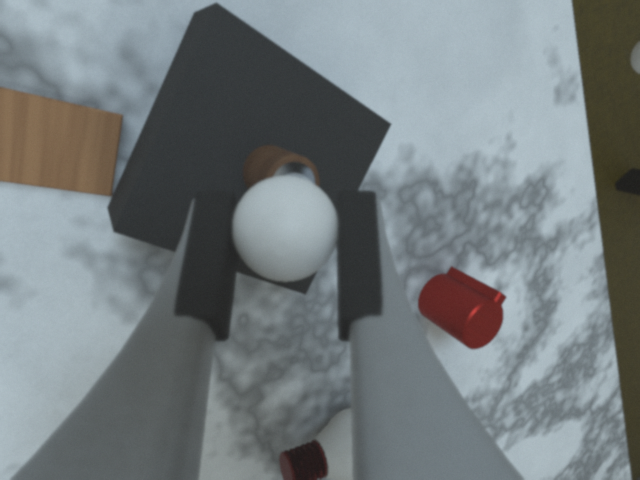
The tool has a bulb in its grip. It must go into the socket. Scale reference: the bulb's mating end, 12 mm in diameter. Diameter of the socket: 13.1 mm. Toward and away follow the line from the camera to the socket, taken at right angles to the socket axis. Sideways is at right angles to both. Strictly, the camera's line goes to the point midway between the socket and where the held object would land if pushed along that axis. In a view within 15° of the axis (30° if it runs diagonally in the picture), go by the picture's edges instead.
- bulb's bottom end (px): (294, 195)
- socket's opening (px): (293, 185)
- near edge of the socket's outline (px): (274, 174)
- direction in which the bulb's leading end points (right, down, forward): [0.00, -0.37, 0.93]
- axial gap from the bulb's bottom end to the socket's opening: 9 mm
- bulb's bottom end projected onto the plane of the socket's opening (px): (281, 187)

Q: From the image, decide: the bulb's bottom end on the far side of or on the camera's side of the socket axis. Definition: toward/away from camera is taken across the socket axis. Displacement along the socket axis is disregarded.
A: camera's side

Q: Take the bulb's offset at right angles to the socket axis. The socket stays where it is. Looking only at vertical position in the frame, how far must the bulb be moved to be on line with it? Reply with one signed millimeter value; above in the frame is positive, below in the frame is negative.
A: +2 mm

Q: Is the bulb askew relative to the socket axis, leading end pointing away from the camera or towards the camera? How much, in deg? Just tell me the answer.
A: 24° away

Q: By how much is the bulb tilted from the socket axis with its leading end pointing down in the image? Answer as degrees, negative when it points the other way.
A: -15

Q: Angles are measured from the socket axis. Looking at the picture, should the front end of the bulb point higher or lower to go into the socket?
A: lower
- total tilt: 28°
